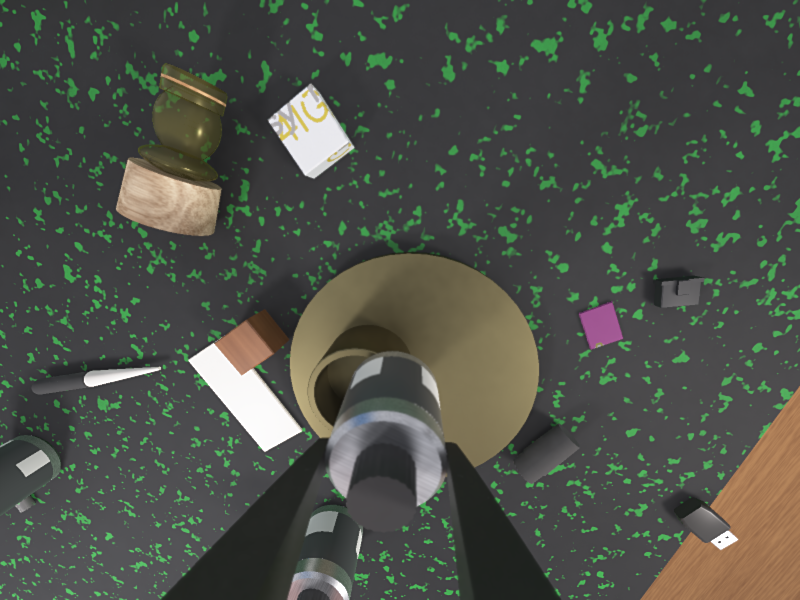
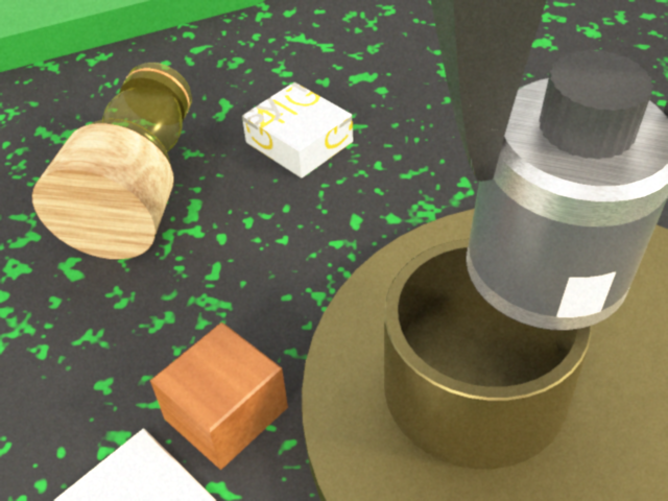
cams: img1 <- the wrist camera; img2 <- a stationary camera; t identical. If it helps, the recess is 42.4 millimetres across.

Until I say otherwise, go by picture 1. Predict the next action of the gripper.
Tilt the grasped bottle's rear end 2 deg left, pivoting on its leading end. Move the grasped bottle 15 mm left and 11 mm away from the camera. Then guide it straight in.
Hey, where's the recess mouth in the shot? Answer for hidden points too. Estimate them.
(358, 397)
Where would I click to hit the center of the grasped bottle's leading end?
(393, 388)
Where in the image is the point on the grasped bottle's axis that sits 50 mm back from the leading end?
(383, 484)
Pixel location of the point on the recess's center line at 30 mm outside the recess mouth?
(340, 442)
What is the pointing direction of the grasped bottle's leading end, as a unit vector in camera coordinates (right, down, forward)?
[0.04, -0.26, 0.97]
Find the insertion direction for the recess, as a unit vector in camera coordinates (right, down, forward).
[0.08, -0.24, 0.97]
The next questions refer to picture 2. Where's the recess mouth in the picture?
(486, 311)
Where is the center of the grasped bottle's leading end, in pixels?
(545, 270)
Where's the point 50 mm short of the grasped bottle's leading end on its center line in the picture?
(593, 106)
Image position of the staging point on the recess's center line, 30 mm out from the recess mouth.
(500, 223)
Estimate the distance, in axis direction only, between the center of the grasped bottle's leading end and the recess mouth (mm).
3 mm
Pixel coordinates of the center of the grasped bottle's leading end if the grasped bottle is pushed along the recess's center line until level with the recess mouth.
(544, 277)
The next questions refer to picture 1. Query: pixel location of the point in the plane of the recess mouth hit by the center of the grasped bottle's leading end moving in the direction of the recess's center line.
(394, 385)
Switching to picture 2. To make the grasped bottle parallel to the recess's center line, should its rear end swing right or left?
Left
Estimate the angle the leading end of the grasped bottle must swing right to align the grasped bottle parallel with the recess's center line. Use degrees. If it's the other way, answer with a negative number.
+2
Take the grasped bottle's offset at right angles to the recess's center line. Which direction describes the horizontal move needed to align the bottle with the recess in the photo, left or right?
Left
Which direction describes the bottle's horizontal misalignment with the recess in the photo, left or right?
Right
